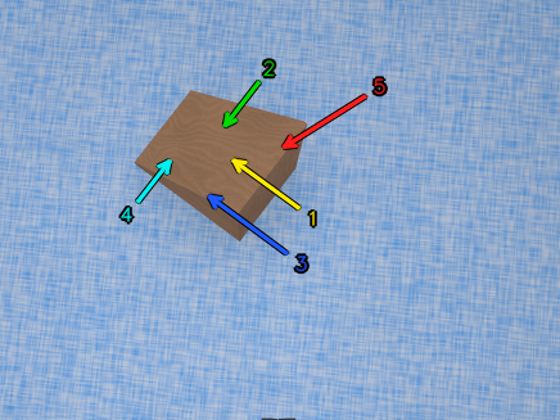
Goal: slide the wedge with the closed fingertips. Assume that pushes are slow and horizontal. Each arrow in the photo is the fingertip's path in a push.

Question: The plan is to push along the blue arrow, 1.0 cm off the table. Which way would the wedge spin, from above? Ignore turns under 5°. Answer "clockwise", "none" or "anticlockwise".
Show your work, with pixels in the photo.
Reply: The push goes from [286, 253] to [209, 196].
In the photo, it goes mostly left.
The center of mass is at [229, 165].
The push's line passes below the center of mass.
Pushing left, below the center of mass, turns it clockwise.
Answer: clockwise
